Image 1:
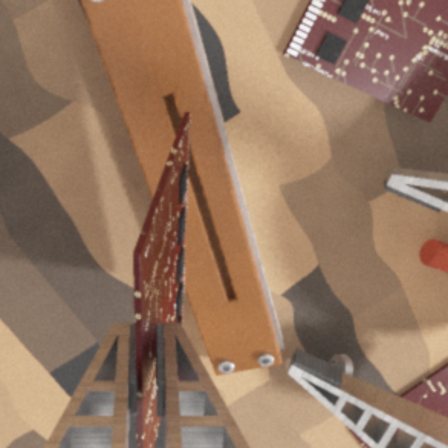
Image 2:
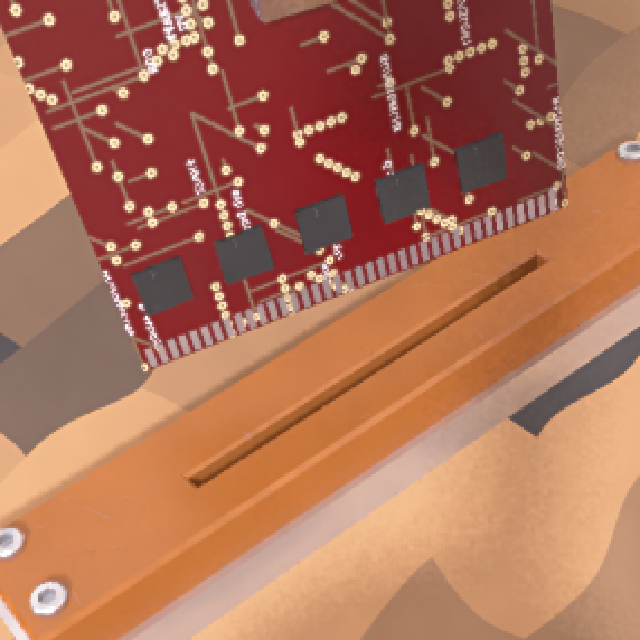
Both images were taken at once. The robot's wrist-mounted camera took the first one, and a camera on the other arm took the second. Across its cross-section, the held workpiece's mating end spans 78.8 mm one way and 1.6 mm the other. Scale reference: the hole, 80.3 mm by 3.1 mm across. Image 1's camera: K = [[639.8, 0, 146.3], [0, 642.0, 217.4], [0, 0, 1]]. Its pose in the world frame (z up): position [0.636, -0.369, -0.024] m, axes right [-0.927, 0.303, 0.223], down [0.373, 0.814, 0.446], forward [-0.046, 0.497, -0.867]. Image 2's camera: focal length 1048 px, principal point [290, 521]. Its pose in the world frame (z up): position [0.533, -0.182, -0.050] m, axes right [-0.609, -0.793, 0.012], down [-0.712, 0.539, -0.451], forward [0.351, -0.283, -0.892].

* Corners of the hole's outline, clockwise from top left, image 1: [163, 98], [173, 95], [236, 299], [227, 300]

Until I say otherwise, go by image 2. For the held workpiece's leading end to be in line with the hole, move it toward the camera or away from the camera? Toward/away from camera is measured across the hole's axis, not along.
Toward

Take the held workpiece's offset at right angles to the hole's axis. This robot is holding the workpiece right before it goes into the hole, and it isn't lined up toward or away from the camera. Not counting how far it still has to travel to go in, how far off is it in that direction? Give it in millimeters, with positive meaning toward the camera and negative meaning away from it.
-5.9 mm
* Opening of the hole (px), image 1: [202, 208]
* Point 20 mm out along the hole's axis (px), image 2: [365, 268]
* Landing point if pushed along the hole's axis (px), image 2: [365, 341]

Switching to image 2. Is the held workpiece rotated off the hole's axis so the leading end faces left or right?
Right
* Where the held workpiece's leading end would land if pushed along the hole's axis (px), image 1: [184, 207]
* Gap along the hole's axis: 12.2 mm
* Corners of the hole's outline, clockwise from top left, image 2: [189, 474], [535, 252], [547, 259], [199, 484]
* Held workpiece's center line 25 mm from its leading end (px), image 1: [169, 279]

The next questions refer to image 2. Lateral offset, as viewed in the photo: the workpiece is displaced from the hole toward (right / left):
Left

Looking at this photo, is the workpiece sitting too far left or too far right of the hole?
It's sitting too far left.

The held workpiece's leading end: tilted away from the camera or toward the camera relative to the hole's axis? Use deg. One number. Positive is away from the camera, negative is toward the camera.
-8
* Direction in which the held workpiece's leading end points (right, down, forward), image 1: [0.20, -0.56, 0.80]
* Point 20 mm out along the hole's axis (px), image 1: [204, 243]
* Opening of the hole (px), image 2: [378, 360]
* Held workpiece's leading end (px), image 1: [183, 228]
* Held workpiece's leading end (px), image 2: [357, 286]

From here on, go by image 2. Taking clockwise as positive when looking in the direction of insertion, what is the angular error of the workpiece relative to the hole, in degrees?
18°

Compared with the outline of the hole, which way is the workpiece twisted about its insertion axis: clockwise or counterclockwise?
It's twisted clockwise.
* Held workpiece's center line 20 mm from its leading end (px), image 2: [331, 178]
